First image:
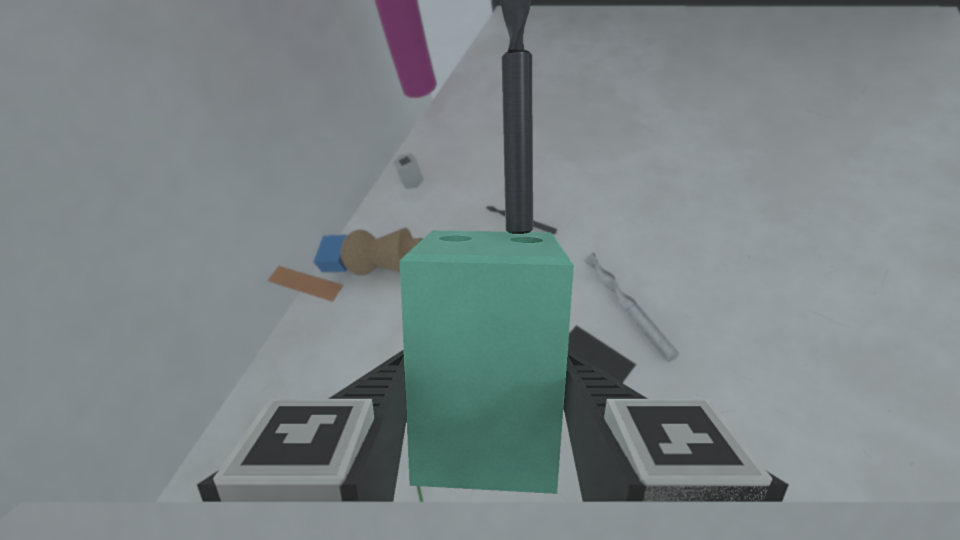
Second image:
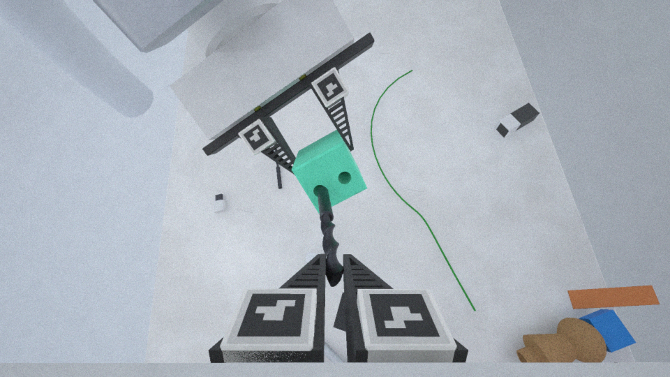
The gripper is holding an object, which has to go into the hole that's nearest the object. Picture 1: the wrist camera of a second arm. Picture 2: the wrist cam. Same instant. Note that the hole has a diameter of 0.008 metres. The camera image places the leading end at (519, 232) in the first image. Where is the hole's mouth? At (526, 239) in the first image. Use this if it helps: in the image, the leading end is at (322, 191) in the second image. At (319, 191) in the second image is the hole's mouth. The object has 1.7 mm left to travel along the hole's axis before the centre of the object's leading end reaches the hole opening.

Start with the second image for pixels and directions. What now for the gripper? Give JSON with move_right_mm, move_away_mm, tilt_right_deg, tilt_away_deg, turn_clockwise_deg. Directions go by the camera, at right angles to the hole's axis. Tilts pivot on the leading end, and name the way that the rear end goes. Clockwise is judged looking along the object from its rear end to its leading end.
{"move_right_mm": -1.7, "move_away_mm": 0.5, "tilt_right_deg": -3, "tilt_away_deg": 1, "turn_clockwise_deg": 0}
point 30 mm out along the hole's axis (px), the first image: (531, 106)
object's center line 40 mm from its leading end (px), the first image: (516, 49)
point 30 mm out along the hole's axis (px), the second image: (319, 210)
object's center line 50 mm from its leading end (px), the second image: (328, 228)
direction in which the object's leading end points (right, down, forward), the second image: [-0.08, -0.34, 0.94]
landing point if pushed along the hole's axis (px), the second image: (322, 190)
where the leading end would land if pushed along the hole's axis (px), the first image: (519, 239)

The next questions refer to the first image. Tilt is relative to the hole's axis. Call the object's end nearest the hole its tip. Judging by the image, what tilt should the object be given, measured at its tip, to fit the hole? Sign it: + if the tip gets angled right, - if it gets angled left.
-3°

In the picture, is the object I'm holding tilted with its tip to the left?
No
